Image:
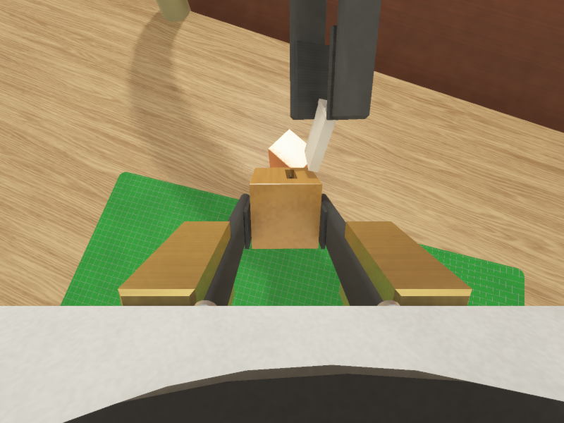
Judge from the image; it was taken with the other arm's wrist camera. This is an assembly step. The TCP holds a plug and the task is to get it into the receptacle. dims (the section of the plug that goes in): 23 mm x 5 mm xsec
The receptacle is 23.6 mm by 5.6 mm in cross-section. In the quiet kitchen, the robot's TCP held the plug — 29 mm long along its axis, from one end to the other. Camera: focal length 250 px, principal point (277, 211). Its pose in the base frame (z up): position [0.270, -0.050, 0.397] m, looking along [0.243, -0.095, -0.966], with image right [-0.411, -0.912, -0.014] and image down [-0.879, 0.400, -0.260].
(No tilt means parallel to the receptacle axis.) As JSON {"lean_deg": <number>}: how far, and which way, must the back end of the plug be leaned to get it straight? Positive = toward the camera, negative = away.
{"lean_deg": -16.1}
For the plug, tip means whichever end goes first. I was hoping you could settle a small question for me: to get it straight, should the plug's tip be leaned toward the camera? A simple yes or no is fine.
Yes
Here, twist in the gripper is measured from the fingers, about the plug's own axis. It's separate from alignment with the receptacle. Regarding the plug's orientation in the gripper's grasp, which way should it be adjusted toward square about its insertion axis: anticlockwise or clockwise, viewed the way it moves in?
Anticlockwise
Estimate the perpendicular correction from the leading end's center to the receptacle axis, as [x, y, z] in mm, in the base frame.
[5.0, 9.4, -0.7]
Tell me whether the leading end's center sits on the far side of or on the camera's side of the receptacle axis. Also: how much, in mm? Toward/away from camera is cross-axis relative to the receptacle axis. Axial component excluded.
Unclear from this view: probably between 2.0 mm to the camera's side and 9.0 mm to the far side. A closer look or another angle would help.
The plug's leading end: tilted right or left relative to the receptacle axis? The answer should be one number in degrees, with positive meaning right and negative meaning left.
-13.6
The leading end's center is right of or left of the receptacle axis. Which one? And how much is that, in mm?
Right, 10.7 mm
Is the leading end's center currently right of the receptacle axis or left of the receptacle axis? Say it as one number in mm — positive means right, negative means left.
10.7
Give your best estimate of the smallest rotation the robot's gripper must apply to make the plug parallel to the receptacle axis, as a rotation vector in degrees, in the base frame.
[0, 18, 10]
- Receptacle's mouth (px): (290, 173)
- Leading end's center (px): (310, 161)
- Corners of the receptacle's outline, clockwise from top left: (284, 169), (294, 169), (297, 178), (286, 178)
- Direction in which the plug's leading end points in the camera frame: [-0.21, 0.77, 0.61]
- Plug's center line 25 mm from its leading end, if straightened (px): (312, 112)
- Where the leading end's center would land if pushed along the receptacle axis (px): (309, 174)
